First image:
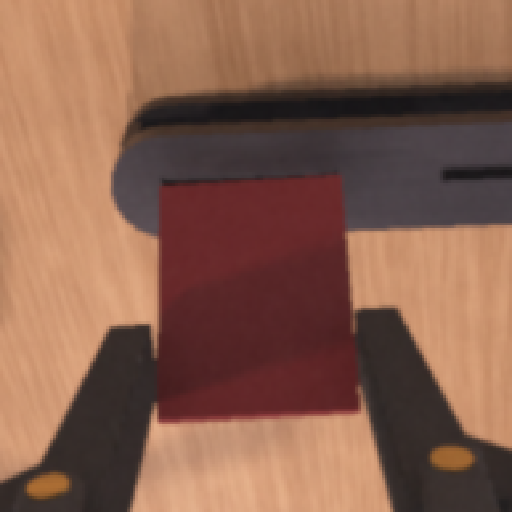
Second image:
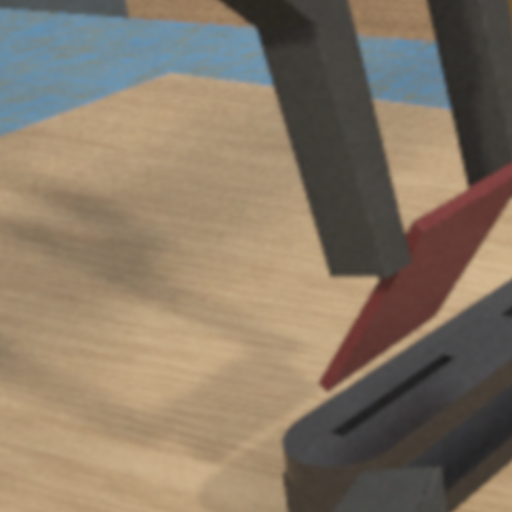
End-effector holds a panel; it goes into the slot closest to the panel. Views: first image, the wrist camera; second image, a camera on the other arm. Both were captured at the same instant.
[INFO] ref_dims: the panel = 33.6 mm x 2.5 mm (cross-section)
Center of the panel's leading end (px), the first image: (250, 183)
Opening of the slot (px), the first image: (249, 181)
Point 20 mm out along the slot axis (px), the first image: (248, 228)
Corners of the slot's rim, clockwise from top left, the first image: (160, 177), (336, 170), (336, 185), (162, 192)
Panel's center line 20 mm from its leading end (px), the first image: (253, 281)
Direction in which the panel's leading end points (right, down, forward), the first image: [-0.04, -0.91, 0.41]
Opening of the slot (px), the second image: (396, 393)
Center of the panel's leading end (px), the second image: (379, 348)
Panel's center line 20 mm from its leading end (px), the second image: (420, 282)
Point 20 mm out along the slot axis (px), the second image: (387, 300)
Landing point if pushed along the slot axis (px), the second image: (383, 387)
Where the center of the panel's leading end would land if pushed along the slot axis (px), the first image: (250, 164)
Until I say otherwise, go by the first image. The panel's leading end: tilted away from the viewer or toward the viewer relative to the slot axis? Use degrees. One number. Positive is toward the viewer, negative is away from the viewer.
34
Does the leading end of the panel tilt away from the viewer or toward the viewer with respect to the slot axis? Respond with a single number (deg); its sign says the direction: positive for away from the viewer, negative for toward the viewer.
-34
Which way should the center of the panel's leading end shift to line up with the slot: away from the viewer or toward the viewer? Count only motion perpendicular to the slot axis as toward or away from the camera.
Away
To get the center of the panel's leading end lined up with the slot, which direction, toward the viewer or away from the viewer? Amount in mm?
3.5 mm away
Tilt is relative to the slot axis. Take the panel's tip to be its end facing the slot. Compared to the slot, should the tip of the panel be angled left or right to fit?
Right.
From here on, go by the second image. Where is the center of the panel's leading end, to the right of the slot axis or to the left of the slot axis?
Left
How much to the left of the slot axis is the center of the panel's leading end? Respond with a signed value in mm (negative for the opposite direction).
2.3
